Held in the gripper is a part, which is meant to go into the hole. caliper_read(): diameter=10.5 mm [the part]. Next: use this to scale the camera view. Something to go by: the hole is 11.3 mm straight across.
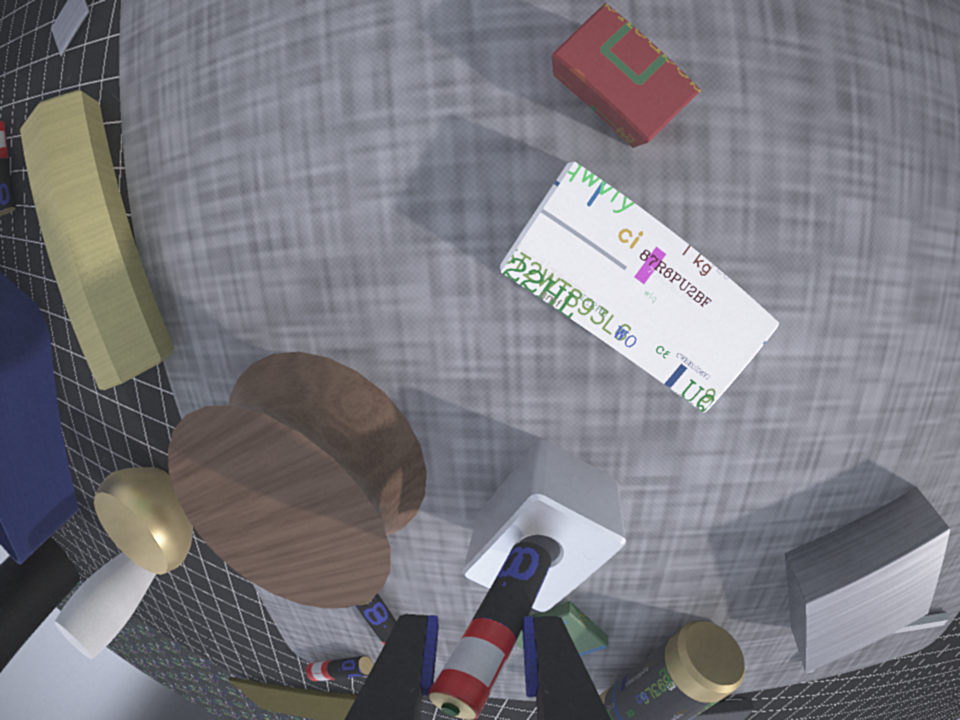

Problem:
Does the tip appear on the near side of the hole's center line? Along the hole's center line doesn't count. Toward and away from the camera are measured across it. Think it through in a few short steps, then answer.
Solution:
Tip at [531, 556], hole at [538, 552]
Gap along the axis ≈ 3.3 mm
Pushed straight in, it lands at [532, 546]
Its miss has a component of 5.6 px to the near side
Scale that way ≈ 2.72 px/mm
Offset = 5.6 / 2.72 = 2.1 mm
So: yes
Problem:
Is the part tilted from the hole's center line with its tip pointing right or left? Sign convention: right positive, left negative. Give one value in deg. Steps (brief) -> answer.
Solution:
Tip at [531, 556]
30 mm back along its center line: [482, 652]
If it were straight, that would be at [518, 659]
The difference has a component of 36.9 px left
At about 5.0 px/mm, that's 36.9 / 5.0 = 7.4 mm
Its back end leans asin(7.4 / 30) = 14° that way, so its tip points right
So: +14
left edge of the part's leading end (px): [512, 550]
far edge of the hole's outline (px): [536, 567]
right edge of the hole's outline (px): [560, 554]
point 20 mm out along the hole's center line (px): [531, 615]
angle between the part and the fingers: 23 deg
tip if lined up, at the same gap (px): [537, 562]
